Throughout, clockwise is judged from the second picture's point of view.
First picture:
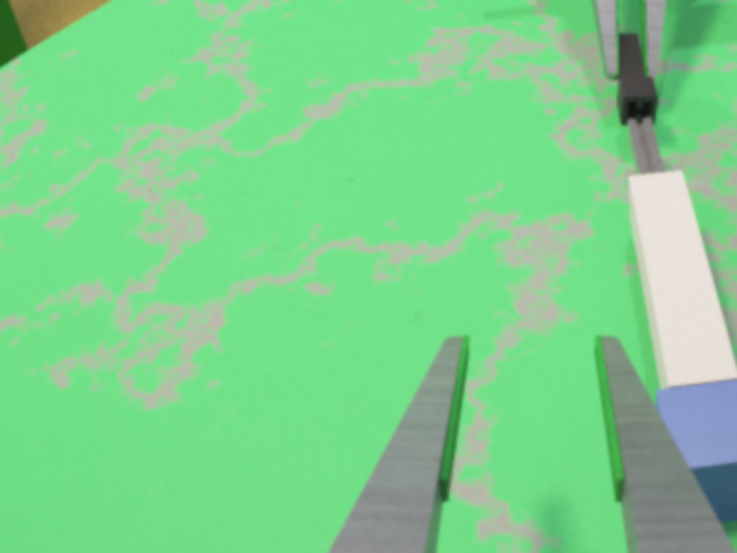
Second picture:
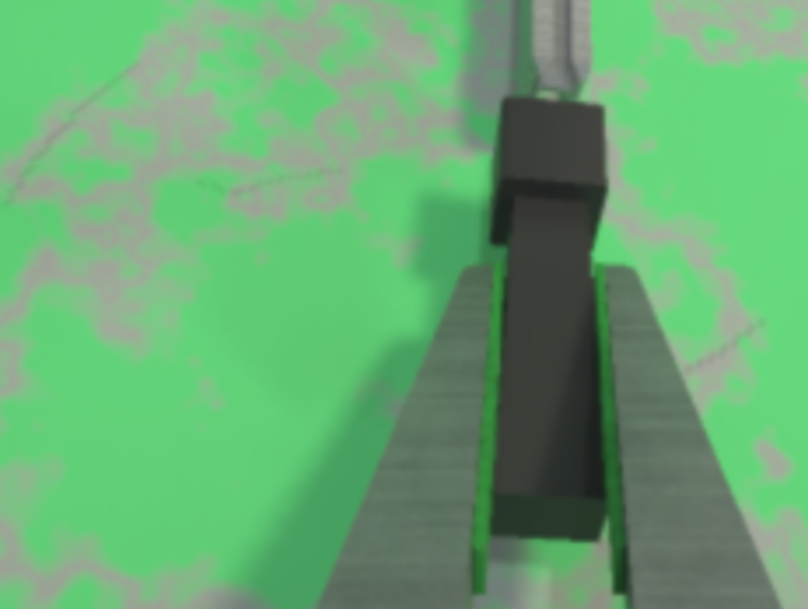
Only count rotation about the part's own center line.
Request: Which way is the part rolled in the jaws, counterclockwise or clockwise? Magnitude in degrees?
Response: 8 degrees clockwise
